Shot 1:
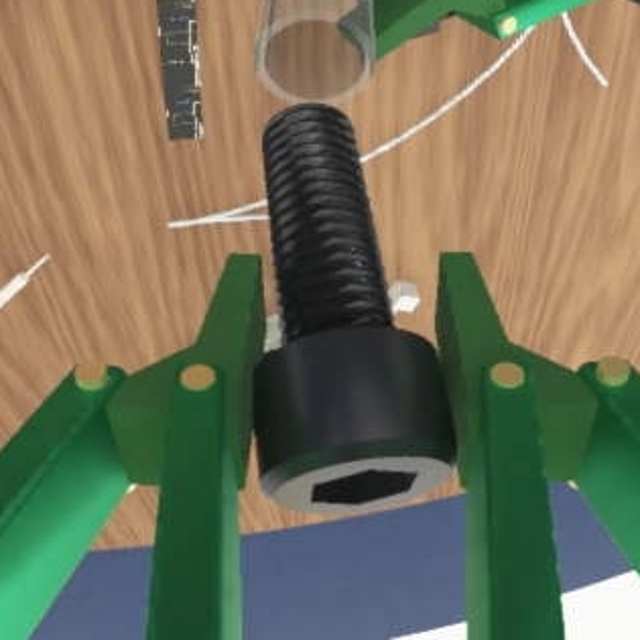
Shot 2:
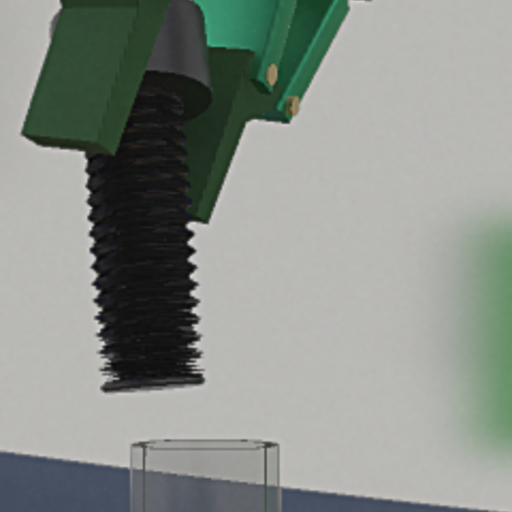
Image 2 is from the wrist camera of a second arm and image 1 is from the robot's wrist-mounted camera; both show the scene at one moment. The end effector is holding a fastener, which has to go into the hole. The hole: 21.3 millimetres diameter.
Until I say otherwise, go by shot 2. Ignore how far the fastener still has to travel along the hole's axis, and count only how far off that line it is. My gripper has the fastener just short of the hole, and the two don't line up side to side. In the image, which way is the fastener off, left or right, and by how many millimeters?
Left, 9.2 mm

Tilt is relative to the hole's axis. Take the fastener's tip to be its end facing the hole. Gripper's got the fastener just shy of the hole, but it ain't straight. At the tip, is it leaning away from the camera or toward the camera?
Away

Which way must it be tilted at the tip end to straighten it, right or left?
left

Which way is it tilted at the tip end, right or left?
right

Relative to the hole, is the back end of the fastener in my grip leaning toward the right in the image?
No

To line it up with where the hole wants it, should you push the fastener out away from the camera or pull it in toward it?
Pull in

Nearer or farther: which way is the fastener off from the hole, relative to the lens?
Farther

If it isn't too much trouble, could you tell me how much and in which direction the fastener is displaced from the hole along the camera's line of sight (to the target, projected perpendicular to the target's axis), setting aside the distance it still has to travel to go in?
6.5 mm away from the camera
